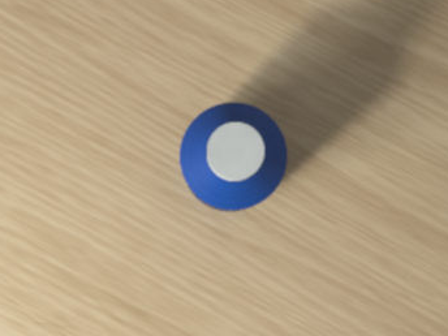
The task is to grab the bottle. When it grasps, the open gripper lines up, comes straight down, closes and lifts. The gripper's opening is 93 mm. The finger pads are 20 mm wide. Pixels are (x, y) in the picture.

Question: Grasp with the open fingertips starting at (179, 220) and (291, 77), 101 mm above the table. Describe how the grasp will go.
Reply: It's held firmly, and lifts cleanly.
